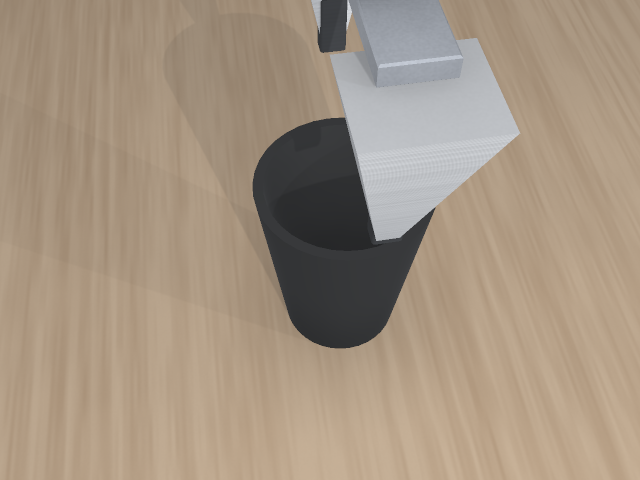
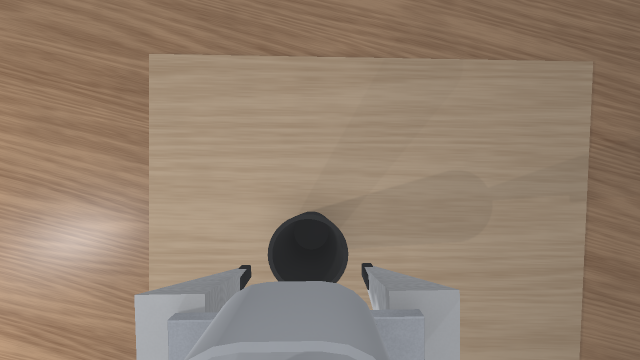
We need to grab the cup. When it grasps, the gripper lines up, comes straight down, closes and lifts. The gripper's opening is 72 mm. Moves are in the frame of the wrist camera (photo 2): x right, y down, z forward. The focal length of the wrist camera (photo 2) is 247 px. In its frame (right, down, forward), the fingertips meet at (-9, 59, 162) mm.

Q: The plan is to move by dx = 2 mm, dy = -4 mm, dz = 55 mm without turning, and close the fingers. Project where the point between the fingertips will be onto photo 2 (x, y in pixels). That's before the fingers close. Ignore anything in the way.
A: (312, 243)

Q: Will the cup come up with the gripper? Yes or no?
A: Yes
